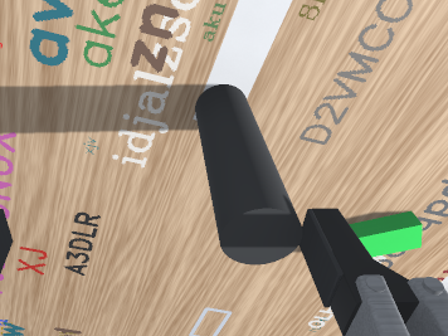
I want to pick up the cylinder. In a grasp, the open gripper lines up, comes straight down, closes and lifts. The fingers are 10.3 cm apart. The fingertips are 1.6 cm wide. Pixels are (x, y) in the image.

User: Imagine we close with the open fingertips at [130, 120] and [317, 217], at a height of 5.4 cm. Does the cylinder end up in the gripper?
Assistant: Yes.
